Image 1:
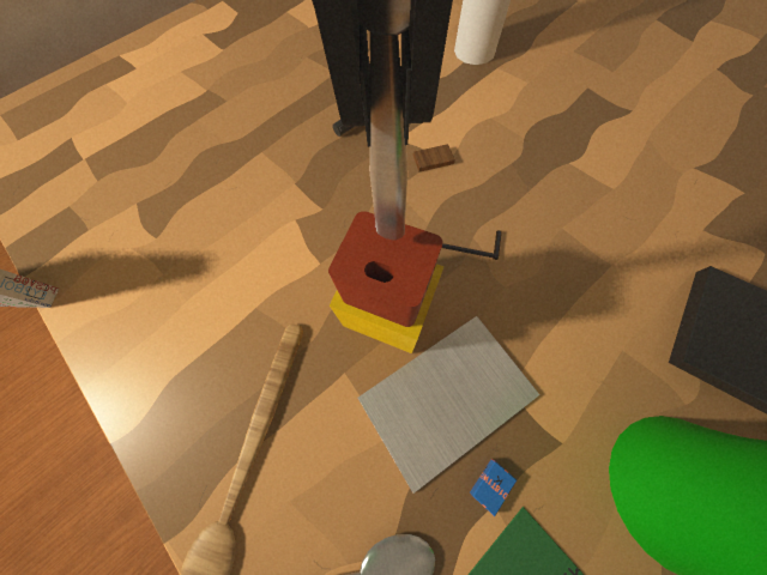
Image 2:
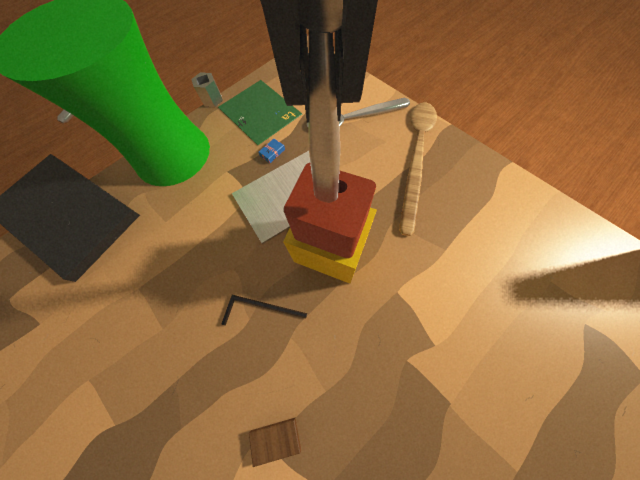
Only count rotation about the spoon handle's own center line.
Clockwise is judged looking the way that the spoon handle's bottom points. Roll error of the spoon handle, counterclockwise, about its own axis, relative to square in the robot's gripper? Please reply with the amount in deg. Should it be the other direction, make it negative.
-18
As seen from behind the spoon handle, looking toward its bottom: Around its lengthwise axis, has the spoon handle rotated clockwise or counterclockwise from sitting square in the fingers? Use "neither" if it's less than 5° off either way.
Clockwise
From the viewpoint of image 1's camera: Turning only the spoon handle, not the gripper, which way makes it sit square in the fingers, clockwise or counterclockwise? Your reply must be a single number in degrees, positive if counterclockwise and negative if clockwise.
18
